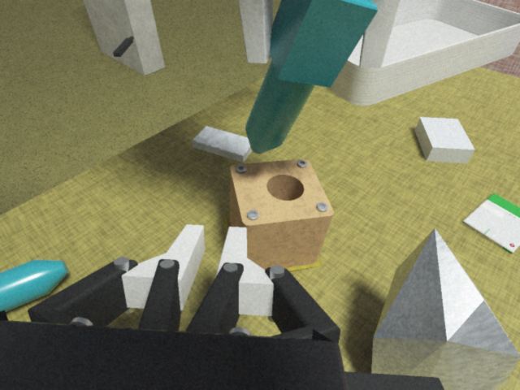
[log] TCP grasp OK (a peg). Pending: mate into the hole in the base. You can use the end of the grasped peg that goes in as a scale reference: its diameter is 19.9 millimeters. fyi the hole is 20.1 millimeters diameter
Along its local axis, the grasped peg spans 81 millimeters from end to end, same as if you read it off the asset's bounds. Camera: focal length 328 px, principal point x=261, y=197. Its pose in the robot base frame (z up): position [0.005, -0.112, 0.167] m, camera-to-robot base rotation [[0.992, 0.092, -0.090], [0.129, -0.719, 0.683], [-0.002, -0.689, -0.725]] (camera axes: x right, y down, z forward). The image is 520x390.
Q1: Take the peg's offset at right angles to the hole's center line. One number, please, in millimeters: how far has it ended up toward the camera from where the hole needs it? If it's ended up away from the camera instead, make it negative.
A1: -6.1 mm
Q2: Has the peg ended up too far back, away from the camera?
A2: Yes
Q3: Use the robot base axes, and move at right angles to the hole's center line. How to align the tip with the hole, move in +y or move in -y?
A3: -y
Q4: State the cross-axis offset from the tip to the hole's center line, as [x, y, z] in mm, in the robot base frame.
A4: [17.0, -5.7, -1.1]
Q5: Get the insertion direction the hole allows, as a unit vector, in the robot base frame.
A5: [-0.07, -0.03, -1.00]
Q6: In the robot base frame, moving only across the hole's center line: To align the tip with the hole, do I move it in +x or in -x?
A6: +x
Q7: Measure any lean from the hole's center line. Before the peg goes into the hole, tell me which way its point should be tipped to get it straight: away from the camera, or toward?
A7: Toward
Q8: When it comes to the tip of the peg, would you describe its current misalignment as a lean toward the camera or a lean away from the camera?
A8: Away
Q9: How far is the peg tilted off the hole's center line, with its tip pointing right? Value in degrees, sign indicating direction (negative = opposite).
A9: -15
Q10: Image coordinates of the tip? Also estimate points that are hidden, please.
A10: x=257, y=148
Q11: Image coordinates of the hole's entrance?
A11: x=285, y=187
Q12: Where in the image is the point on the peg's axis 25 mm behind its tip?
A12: x=274, y=112
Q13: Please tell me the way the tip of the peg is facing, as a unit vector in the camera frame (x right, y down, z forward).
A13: [-0.31, 0.52, 0.80]
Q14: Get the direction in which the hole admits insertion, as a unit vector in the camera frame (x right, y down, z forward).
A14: [-0.07, 0.70, 0.71]
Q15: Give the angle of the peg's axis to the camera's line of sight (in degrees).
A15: 44
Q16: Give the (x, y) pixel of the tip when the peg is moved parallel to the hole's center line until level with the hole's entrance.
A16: x=255, y=175
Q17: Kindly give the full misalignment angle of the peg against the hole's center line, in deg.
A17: 18
